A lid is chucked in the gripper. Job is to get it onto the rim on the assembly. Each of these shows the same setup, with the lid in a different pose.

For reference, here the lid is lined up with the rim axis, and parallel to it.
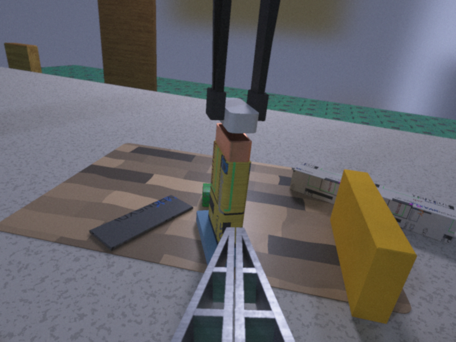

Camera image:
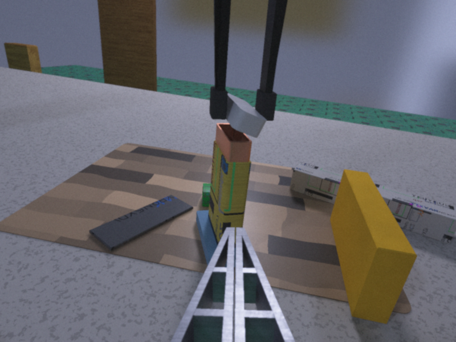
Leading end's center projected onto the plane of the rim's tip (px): (235, 133)

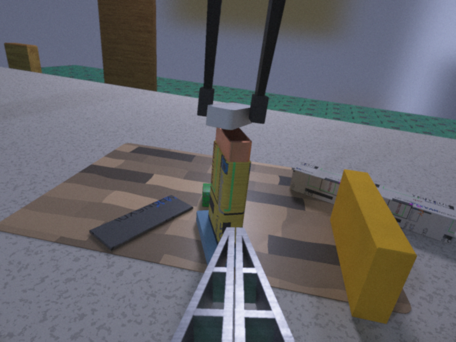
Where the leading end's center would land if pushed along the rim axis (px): (230, 130)

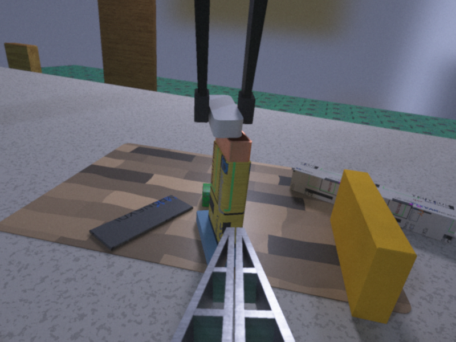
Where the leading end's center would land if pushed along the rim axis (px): (221, 128)

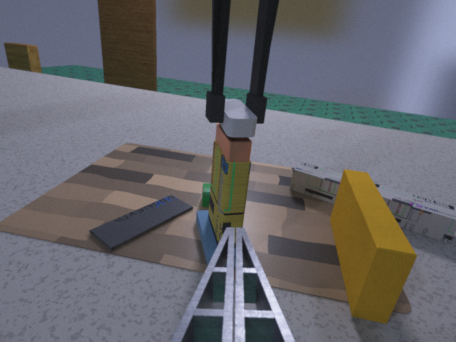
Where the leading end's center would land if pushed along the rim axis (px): (232, 130)

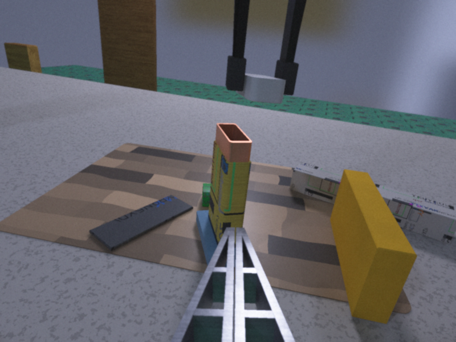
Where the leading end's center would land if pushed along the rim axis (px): (251, 140)

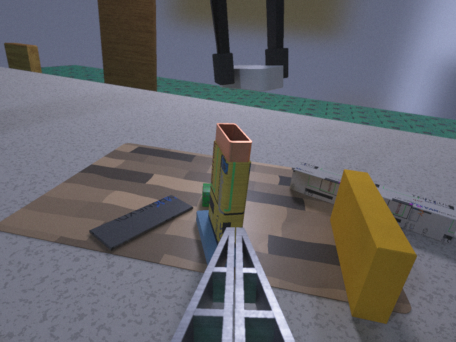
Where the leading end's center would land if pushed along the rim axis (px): (244, 132)

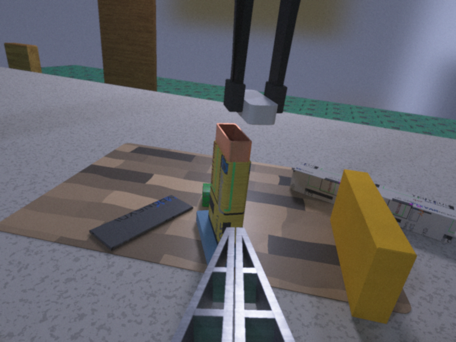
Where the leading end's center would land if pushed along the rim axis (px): (249, 131)
